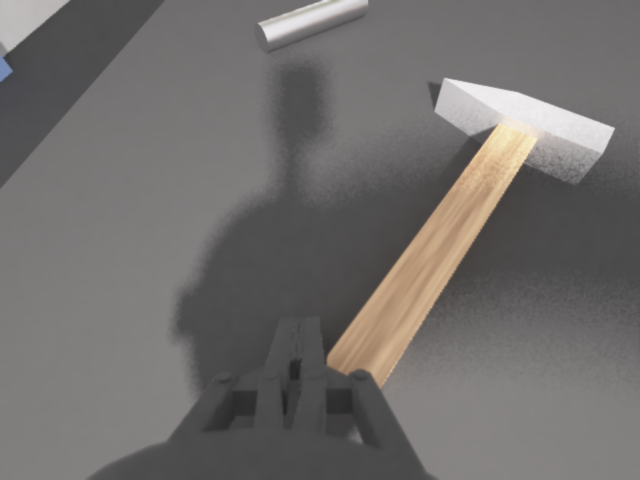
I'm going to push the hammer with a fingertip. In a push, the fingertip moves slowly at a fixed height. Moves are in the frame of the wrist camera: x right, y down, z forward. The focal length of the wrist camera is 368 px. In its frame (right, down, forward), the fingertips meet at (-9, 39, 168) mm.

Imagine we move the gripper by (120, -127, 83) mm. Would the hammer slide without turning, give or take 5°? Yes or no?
No

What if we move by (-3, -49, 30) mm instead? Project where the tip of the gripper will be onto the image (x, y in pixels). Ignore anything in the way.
(297, 222)

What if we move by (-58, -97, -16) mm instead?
(156, 100)

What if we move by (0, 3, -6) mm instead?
(299, 335)

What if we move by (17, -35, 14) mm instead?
(336, 248)
